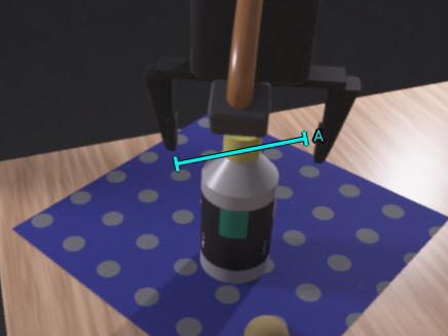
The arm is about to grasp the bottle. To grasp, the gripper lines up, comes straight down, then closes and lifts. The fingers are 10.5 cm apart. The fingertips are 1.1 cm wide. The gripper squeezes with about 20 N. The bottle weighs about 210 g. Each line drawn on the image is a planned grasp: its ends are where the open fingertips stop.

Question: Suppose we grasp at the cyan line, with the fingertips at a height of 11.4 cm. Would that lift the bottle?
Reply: Yes
